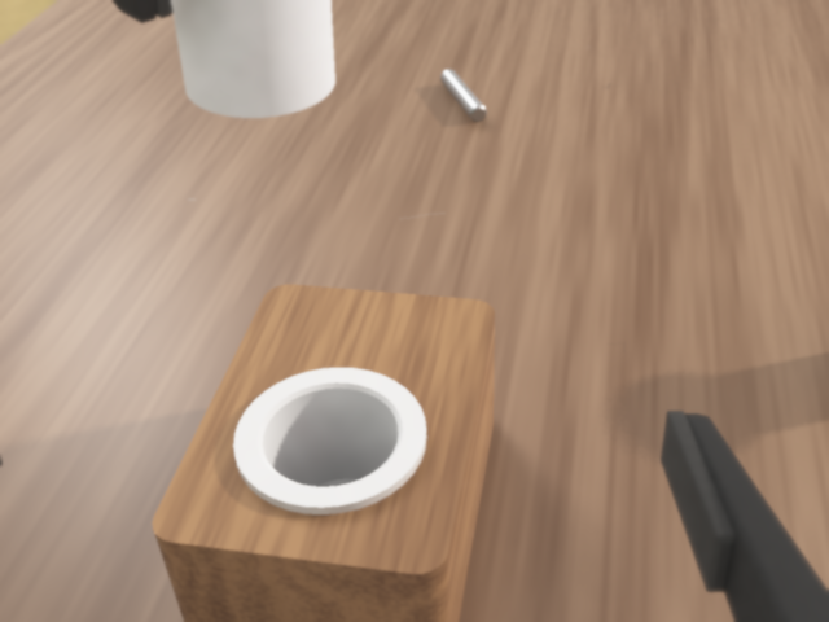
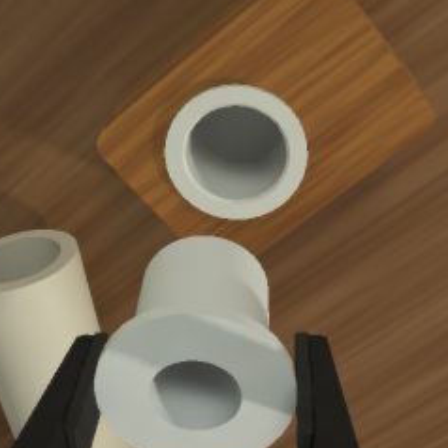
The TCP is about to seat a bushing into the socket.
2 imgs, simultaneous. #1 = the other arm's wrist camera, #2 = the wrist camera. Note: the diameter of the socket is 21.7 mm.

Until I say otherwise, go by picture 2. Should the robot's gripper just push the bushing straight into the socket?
Not yet. Swing the bushing's rear end 2 degrees towards the camera, pivoting on its leading end. Shift the bushing 1.9 mm right and 2.2 mm away from the camera. Then slide it straight in.
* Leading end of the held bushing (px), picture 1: [260, 82]
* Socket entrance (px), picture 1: [330, 432]
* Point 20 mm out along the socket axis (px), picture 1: [316, 335]
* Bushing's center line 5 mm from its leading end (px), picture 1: [256, 42]
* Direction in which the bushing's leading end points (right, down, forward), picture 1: [-0.01, 0.77, 0.64]
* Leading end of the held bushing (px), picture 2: [205, 290]
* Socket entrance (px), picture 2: [235, 155]
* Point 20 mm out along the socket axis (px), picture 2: [230, 193]
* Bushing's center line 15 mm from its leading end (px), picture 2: [198, 356]
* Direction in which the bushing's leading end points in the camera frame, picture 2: [-0.02, -0.52, 0.86]
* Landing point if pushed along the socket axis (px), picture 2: [228, 144]
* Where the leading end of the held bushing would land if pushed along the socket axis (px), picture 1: [313, 428]
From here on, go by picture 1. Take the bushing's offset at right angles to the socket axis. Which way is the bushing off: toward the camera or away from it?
Away from the camera, 1.4 mm.
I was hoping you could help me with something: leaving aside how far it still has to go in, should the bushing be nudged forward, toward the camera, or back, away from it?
forward
